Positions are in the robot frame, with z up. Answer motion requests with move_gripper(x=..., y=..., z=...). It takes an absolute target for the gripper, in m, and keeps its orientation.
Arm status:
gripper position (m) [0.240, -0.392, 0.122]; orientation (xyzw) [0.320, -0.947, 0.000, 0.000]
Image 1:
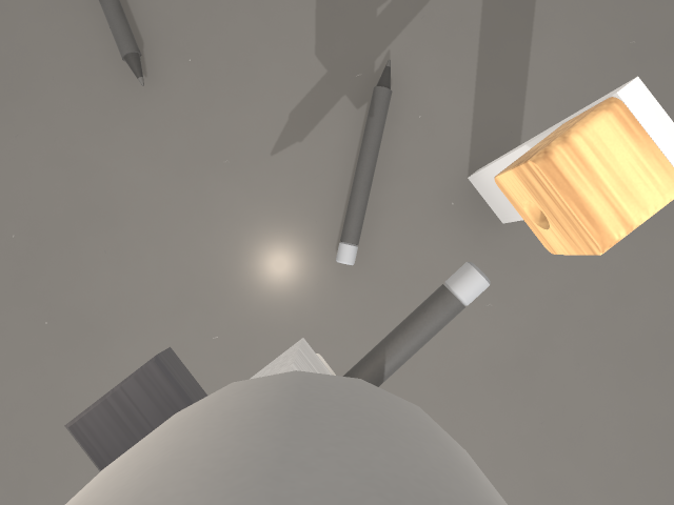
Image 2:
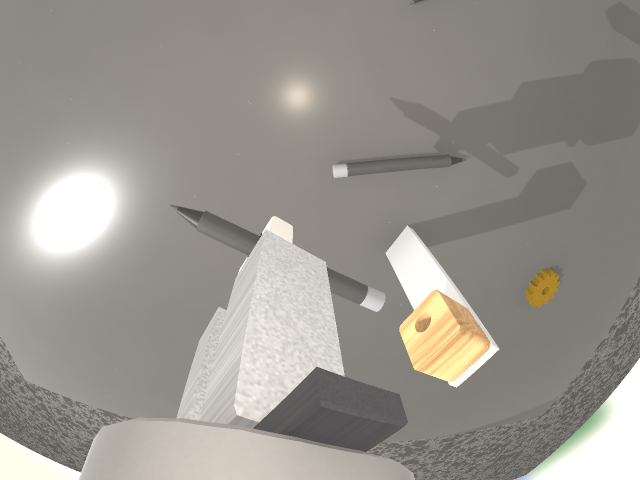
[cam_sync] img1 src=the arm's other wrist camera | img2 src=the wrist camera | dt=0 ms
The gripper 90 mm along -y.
move_gripper(x=0.240, y=-0.482, z=0.122)
